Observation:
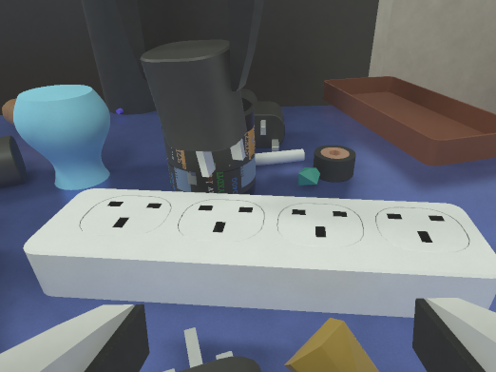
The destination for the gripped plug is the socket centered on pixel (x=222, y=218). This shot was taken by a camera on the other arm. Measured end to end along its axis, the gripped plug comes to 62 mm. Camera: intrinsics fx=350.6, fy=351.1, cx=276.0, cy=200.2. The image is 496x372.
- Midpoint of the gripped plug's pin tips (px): [214, 166]
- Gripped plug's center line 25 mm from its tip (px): [204, 124]
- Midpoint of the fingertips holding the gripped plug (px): [193, 84]
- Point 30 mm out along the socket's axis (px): [218, 166]
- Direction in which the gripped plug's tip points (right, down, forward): [0.10, 0.80, 0.60]
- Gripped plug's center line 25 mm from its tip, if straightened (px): [211, 122]
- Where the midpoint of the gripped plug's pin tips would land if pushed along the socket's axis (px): [217, 194]
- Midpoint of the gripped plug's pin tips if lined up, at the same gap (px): [219, 188]
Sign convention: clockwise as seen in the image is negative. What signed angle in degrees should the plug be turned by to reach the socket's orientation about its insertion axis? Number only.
12.8
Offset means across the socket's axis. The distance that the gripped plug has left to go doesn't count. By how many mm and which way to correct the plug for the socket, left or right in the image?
1.6 mm right
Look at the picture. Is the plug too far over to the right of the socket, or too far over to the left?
left
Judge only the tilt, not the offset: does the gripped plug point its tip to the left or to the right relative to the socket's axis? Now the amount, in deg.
7.3° right
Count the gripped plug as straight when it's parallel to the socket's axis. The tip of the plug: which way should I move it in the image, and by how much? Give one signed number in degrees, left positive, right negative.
7.3°
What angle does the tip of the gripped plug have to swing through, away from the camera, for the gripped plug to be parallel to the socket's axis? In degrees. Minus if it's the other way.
-4.4
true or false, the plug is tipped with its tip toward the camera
false
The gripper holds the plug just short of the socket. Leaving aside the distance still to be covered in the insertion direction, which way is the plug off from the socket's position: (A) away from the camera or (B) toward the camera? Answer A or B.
A
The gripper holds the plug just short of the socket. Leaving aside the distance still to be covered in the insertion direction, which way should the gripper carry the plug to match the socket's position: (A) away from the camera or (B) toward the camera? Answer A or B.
B
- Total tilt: 8.6°
